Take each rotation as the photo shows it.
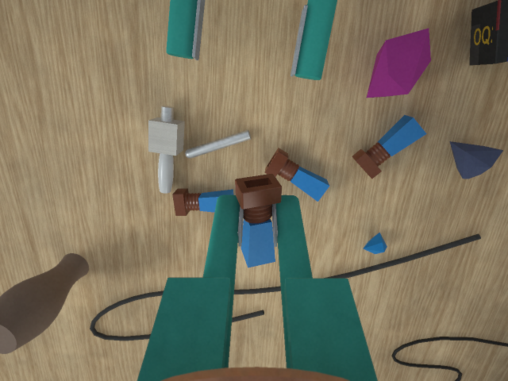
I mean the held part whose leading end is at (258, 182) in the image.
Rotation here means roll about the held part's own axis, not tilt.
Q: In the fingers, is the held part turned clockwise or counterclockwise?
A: Counterclockwise
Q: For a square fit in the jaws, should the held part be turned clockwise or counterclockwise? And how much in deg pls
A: 17 degrees clockwise
